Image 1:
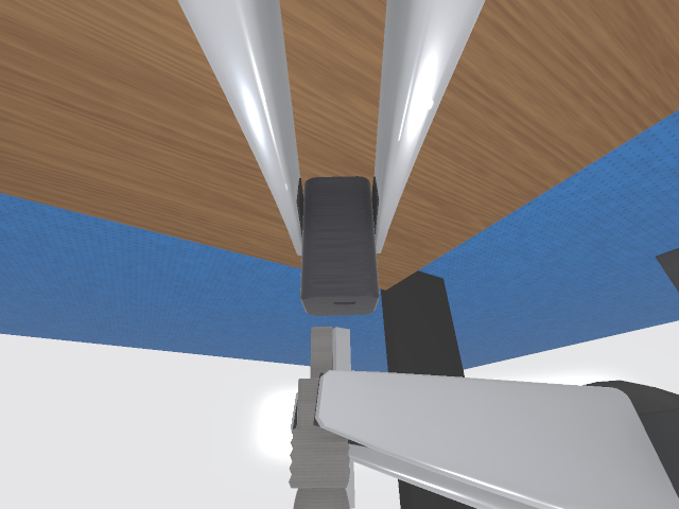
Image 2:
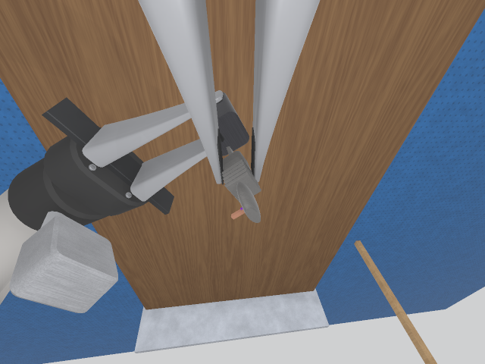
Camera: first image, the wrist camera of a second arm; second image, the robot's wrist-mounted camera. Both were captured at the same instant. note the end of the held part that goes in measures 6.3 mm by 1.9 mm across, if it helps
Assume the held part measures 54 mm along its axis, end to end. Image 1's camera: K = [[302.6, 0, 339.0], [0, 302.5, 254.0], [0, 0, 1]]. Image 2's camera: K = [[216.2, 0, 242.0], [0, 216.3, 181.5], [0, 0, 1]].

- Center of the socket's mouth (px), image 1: (344, 303)
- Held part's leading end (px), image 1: (322, 327)
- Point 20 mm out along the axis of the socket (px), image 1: (346, 374)
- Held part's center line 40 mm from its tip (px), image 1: (321, 494)
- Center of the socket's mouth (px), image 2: (220, 137)
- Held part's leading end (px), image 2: (230, 150)
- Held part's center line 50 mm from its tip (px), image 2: (250, 208)
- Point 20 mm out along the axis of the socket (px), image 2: (225, 153)
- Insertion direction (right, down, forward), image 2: [-0.21, -0.59, 0.78]
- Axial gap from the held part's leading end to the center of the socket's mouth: 7 mm
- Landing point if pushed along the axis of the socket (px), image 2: (228, 144)
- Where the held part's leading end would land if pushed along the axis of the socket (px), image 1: (322, 305)
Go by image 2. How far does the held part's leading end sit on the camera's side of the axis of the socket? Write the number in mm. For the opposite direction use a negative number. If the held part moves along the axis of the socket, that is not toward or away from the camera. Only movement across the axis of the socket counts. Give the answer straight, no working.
-6
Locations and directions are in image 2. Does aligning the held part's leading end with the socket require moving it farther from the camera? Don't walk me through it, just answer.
No
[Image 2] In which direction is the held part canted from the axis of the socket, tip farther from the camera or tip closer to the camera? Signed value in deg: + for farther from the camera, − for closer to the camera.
0
